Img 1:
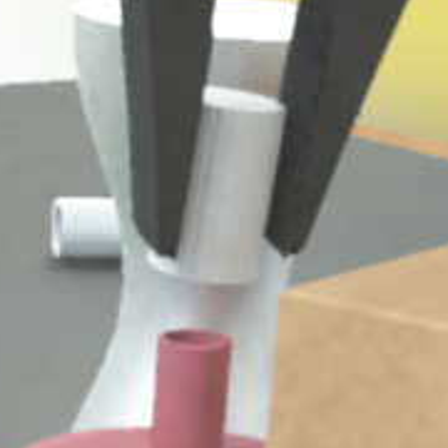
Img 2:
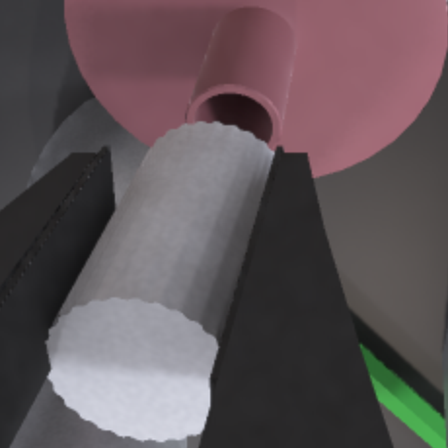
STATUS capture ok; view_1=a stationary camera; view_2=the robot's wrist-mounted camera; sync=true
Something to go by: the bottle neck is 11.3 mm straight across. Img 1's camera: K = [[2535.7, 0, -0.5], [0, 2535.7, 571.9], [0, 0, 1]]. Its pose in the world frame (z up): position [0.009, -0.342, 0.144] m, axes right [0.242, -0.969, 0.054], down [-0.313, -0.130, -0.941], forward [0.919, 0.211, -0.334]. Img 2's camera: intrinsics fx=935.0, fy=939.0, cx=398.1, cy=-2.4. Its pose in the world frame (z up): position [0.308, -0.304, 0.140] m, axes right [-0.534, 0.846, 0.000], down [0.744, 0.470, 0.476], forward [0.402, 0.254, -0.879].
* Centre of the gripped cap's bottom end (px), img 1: (201,268)
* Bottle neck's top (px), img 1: (195,337)
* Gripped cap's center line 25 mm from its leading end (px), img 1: (231,100)
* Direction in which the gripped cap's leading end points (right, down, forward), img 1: [-0.14, 0.92, 0.36]
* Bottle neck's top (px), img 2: (233,126)
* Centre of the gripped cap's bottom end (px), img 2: (216,185)
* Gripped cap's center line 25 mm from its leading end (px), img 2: (139,370)
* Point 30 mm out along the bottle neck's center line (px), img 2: (180,330)
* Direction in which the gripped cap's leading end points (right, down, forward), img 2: [0.08, -0.43, 0.90]
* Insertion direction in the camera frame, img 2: [0.00, -0.48, 0.88]
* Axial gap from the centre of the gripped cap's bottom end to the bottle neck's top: 11 mm
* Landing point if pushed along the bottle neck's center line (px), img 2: (231,126)
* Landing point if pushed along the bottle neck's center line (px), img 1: (195,337)

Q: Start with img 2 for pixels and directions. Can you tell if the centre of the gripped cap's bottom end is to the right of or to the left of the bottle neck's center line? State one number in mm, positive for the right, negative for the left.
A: 0

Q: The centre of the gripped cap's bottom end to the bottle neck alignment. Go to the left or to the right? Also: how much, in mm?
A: 0 mm

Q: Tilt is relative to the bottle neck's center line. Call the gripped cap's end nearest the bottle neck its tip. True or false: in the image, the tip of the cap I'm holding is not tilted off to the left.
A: True

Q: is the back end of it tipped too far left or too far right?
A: left

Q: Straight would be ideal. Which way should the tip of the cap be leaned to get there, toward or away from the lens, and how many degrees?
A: Toward the lens, 2°

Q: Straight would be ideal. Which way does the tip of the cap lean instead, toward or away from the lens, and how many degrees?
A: Away from the lens, 2°
